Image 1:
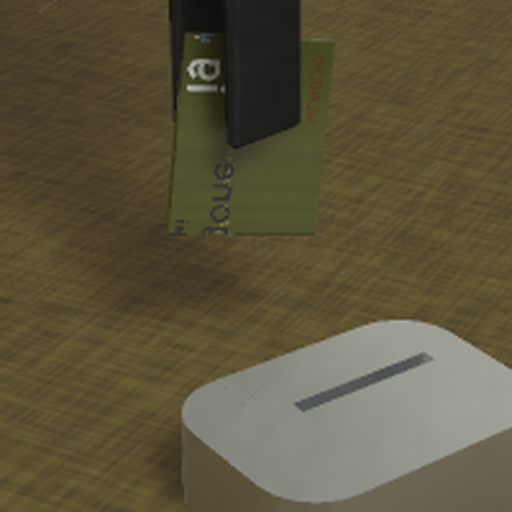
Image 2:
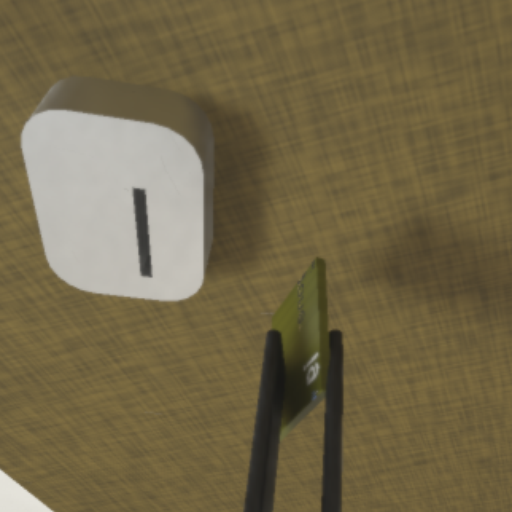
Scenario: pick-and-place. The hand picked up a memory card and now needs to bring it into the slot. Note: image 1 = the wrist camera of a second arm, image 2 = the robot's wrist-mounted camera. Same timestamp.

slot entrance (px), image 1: (365, 381)
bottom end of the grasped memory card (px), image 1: (241, 233)
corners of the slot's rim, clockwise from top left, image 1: (292, 403), (424, 352), (435, 359), (303, 411)
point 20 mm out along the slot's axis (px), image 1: (368, 260)
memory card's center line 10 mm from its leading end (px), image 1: (246, 173)
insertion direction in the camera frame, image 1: [-0.04, 0.91, 0.41]
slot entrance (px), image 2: (142, 235)
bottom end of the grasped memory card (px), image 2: (297, 289)
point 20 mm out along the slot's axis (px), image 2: (121, 295)
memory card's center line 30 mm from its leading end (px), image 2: (299, 409)
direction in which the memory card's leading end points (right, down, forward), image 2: [-0.08, -0.84, 0.53]
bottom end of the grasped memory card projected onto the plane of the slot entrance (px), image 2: (299, 261)
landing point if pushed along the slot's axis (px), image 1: (241, 286)

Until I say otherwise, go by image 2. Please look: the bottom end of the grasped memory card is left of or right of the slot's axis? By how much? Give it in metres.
right, 0.0352 m

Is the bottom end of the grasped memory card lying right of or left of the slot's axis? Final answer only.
right

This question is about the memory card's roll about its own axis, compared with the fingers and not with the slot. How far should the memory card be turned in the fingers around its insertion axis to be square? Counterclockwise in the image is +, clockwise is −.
29°

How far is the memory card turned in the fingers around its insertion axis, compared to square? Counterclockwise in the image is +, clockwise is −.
-29°

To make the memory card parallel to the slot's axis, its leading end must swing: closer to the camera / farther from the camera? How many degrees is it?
farther, 10°

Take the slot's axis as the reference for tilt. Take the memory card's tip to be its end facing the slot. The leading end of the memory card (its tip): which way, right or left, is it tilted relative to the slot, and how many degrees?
Left, 7°

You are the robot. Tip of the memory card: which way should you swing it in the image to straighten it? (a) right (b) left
a

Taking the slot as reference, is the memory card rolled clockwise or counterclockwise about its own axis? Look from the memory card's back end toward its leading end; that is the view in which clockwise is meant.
clockwise

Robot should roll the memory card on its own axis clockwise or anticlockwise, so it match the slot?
anticlockwise
